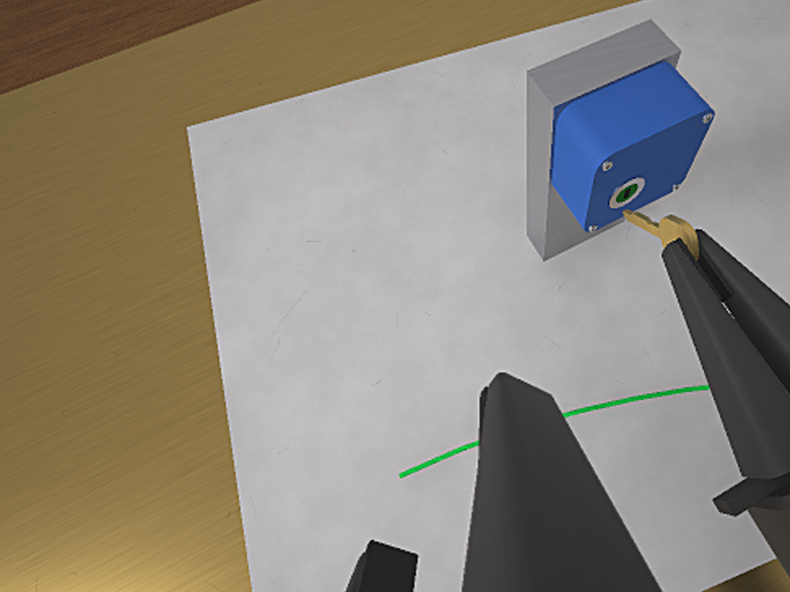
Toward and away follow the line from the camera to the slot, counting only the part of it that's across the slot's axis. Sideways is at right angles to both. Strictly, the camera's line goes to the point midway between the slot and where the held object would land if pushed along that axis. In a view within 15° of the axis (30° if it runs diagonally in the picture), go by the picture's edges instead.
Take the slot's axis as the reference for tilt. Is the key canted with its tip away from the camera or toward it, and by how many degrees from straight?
Tip away from the camera, 29°

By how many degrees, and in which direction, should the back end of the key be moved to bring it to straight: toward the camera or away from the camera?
29°, away from the camera

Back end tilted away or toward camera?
toward

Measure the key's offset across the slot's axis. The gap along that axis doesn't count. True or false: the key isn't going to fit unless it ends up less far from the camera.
True

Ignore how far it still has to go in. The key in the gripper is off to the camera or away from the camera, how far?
Away from the camera, 9.5 mm.

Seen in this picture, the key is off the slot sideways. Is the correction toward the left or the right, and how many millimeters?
Toward the right, 6.1 mm

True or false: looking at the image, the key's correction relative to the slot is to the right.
True

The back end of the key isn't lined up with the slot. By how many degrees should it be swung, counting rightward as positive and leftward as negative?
-16°

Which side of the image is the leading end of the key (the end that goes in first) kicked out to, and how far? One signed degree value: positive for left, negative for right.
16°

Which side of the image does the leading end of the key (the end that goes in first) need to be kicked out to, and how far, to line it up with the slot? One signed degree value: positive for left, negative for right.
-16°
